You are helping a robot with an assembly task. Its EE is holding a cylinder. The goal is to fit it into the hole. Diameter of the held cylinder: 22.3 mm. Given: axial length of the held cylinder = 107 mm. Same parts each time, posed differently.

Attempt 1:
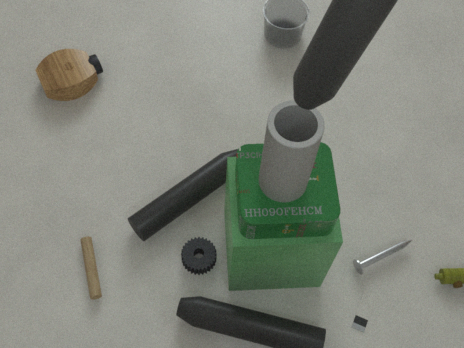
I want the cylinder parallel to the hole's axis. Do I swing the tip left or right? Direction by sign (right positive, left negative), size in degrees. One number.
+11
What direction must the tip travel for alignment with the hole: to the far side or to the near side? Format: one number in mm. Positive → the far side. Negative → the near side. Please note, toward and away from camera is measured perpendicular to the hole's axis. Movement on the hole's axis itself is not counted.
+2

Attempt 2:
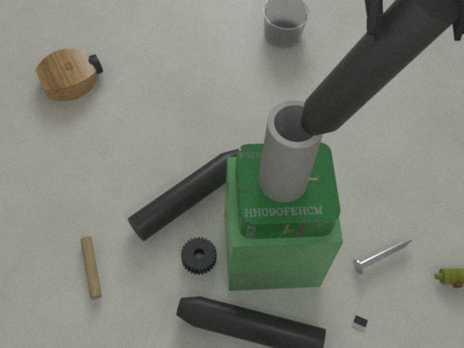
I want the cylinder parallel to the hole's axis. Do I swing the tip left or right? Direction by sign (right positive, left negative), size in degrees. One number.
+18
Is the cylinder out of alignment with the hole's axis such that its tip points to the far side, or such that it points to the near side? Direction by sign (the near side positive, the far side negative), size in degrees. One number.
0

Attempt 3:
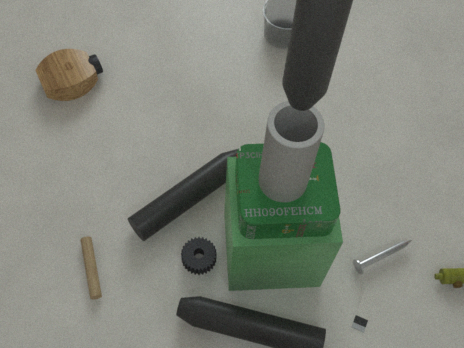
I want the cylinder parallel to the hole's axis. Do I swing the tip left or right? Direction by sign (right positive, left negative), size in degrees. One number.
0
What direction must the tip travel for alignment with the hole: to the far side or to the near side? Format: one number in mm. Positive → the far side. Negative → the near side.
0
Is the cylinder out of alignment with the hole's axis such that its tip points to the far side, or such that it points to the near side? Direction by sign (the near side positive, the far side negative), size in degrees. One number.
0

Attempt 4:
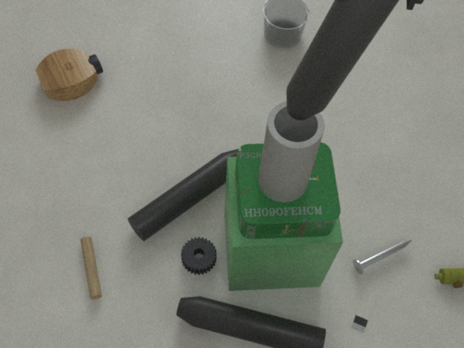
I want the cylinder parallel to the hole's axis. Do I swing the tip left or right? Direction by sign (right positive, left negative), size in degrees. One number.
+12
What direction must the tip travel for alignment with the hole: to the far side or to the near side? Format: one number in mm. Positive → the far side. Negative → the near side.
-2

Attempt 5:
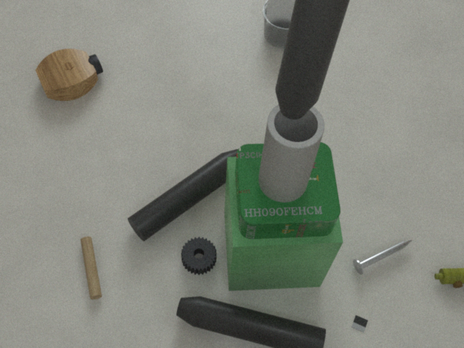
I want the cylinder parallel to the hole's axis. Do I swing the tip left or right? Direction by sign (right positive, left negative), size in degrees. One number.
+2
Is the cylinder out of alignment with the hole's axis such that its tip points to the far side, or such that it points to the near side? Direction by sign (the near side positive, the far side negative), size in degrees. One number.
+8

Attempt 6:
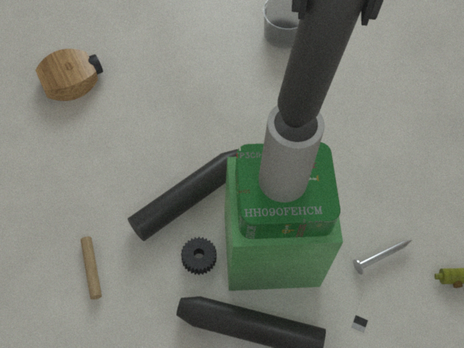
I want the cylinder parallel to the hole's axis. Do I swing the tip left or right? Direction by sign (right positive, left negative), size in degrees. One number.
+3
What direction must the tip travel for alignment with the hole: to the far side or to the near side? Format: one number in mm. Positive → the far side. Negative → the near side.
-1
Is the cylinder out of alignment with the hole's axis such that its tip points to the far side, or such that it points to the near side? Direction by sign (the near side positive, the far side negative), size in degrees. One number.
-4

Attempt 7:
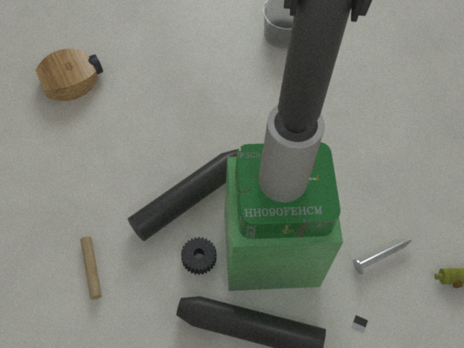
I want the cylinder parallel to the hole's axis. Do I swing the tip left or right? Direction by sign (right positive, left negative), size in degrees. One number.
0
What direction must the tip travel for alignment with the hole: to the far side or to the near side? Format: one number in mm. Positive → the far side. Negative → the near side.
0
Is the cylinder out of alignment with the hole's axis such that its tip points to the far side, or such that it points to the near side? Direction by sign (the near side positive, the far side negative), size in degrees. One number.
0

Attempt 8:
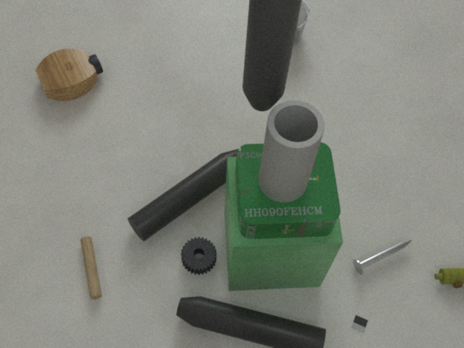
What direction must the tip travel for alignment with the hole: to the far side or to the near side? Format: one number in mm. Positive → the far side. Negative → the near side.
-10
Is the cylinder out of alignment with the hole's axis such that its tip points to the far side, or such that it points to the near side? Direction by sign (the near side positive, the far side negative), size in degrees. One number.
-2
